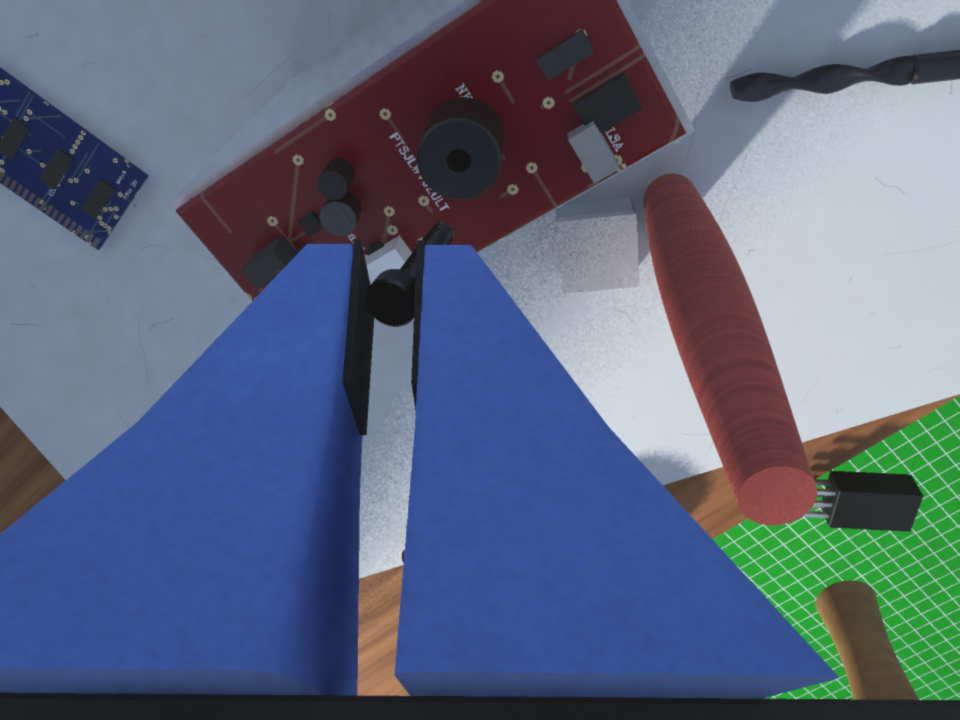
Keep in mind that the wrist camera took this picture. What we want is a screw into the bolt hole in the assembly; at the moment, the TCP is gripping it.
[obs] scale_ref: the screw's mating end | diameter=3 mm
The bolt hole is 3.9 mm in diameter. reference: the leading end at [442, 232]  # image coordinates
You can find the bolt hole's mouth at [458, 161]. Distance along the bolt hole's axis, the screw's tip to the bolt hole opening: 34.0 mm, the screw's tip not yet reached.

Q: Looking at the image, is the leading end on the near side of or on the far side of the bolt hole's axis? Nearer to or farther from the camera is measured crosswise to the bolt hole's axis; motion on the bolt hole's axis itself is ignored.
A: Near side
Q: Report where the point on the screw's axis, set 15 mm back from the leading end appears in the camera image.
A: [403, 286]
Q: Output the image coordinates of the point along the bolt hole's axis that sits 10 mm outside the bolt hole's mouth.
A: [453, 183]
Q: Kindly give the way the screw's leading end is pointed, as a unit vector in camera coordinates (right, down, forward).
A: [0.26, -0.50, 0.83]
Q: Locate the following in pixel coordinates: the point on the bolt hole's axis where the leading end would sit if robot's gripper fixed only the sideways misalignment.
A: [437, 250]
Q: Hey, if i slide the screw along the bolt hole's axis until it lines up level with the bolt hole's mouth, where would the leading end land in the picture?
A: [463, 146]
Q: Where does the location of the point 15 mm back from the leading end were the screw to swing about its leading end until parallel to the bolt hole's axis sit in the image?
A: [429, 288]
